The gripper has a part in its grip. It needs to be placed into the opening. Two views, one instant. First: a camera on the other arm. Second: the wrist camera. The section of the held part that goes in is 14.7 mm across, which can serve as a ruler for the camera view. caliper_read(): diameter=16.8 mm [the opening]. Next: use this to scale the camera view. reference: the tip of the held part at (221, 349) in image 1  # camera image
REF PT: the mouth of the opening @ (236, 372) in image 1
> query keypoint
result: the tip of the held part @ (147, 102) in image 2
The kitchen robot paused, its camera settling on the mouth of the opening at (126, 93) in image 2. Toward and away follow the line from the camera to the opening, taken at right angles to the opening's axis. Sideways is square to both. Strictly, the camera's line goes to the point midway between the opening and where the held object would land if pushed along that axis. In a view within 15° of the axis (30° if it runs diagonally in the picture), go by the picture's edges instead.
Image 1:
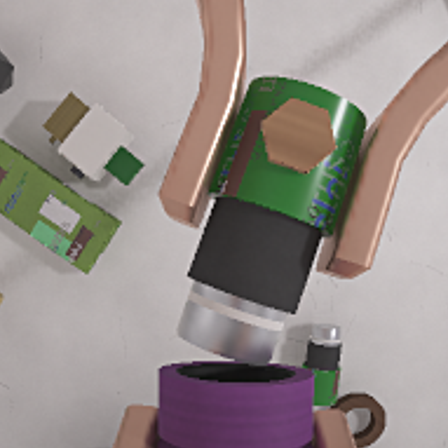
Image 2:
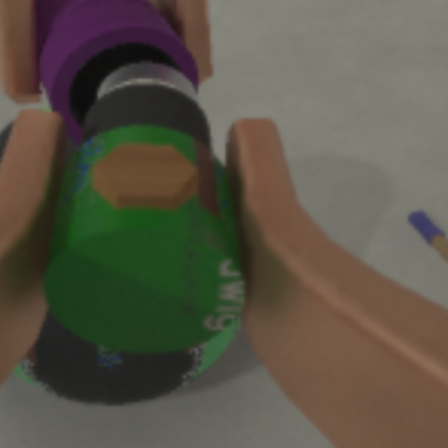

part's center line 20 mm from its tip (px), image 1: (266, 225)
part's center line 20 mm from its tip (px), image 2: (145, 183)
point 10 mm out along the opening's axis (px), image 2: (146, 128)
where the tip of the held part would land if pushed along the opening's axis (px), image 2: (140, 91)
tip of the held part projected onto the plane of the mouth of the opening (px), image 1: (221, 371)
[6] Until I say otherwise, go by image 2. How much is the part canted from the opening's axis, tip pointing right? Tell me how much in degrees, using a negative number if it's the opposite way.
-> 16
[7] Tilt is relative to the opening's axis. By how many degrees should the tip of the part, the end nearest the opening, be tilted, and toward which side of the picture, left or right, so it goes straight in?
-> 16° to the left
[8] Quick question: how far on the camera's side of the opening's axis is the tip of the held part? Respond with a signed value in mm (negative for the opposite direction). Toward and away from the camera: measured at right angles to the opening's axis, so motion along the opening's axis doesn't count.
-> -0.8
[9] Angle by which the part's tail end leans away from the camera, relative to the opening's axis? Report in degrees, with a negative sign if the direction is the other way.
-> -9
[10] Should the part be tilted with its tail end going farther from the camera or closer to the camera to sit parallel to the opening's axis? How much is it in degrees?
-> 9° farther
